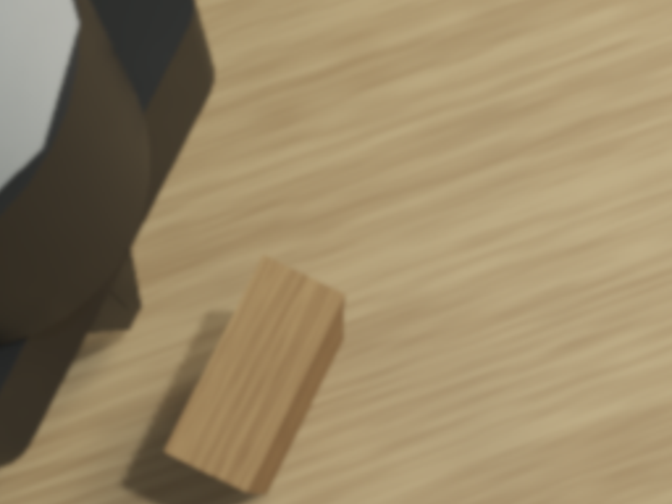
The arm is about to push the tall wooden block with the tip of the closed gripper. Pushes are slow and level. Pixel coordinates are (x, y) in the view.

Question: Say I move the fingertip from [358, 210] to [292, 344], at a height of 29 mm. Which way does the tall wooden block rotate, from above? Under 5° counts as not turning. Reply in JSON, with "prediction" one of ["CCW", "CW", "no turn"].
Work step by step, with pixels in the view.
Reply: In the view, it goes mostly down.
The center of mass is at [265, 388]. Projected to the push's height, it's at [268, 393].
The push's line passes through the center of mass.
Pushing down, through the center of mass, slides it with almost no turn.
Answer: {"prediction": "no turn"}
